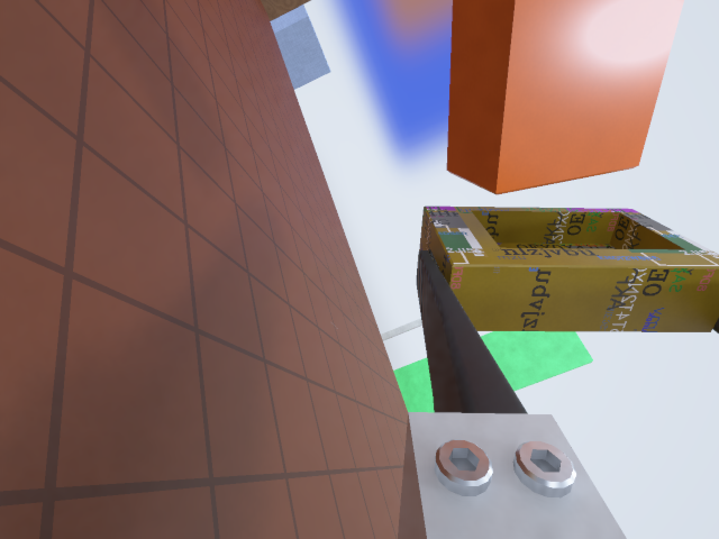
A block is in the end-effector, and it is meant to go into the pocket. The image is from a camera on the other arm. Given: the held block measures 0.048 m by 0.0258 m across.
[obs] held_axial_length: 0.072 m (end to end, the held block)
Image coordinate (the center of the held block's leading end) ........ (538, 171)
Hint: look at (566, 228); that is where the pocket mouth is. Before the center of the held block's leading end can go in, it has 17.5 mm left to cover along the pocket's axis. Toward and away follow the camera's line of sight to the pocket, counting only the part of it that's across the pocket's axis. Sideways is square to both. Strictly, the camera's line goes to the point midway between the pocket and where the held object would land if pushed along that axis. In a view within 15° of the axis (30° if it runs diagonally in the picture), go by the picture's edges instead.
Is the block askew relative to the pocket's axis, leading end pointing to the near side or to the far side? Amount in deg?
far side, 4 degrees

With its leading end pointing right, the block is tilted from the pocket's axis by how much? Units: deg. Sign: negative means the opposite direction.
4

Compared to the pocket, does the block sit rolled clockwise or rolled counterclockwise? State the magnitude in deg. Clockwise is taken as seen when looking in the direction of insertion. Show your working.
Across its leading end, its midline runs from (471, 183) to (599, 159)
Matched to the pocket, that would run from (462, 176) to (615, 165)
So it's rolled about 17° counterclockwise
So: counterclockwise, 17 degrees
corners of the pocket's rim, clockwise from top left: (470, 210), (620, 212), (685, 249), (500, 247)
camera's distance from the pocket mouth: 14.3 cm
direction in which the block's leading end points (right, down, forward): [0.07, 0.87, 0.49]
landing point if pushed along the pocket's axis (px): (525, 224)
